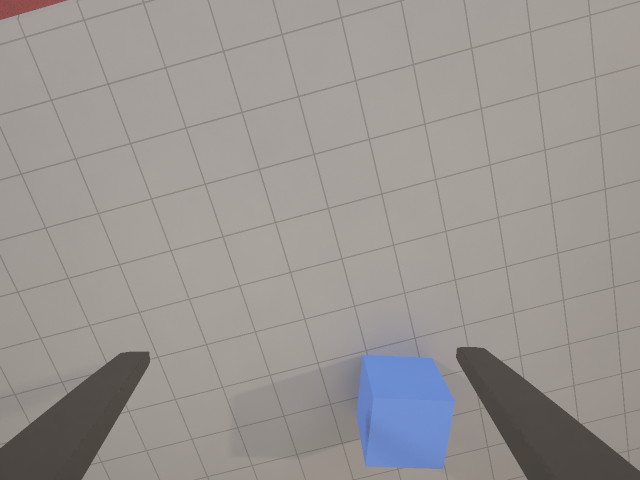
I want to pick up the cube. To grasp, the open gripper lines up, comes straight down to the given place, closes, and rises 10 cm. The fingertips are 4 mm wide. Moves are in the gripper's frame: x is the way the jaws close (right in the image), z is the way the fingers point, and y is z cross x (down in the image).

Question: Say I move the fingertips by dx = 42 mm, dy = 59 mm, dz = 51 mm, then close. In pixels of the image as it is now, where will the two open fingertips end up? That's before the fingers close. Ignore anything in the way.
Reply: (304, 417) and (501, 414)

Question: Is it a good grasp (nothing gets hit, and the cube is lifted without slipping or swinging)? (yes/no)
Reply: yes

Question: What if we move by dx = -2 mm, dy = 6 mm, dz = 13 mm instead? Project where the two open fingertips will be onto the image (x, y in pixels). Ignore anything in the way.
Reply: (160, 354) and (436, 350)

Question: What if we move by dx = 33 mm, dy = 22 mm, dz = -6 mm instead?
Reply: (273, 440) and (574, 434)

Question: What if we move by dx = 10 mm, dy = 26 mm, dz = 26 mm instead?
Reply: (213, 382) and (454, 379)
